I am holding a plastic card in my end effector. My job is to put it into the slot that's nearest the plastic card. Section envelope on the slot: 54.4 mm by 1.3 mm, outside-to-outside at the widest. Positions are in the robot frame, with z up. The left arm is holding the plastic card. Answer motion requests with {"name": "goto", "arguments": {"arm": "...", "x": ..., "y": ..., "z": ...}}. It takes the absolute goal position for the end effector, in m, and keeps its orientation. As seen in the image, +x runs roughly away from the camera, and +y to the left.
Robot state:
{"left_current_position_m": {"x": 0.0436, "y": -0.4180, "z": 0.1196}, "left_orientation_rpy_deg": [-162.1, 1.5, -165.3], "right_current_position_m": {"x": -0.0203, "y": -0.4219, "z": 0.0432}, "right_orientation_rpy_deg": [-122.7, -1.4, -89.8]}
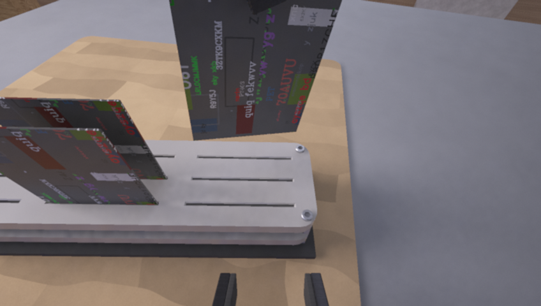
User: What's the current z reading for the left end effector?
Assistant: 0.1196 m
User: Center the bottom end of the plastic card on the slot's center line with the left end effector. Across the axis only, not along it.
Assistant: {"name": "goto", "arguments": {"arm": "left", "x": 0.0436, "y": -0.4153, "z": 0.1196}}
